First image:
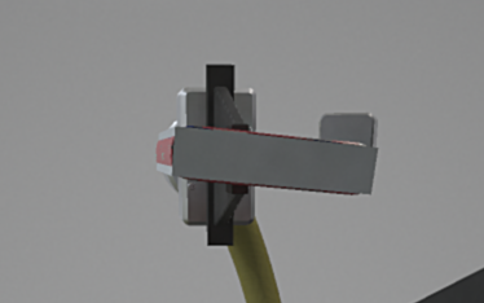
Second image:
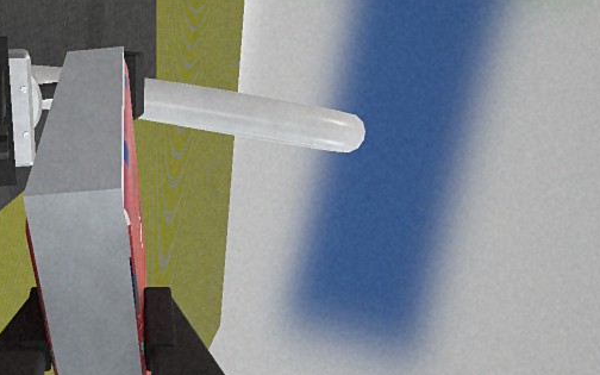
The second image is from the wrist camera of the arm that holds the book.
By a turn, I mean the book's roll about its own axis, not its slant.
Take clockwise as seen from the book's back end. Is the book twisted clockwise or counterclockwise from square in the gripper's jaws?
counterclockwise
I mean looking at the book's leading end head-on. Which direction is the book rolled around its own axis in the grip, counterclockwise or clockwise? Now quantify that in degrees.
clockwise, 5°
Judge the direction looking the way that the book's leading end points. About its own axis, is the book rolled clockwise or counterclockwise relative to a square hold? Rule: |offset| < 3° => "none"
counterclockwise
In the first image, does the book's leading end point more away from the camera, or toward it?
toward
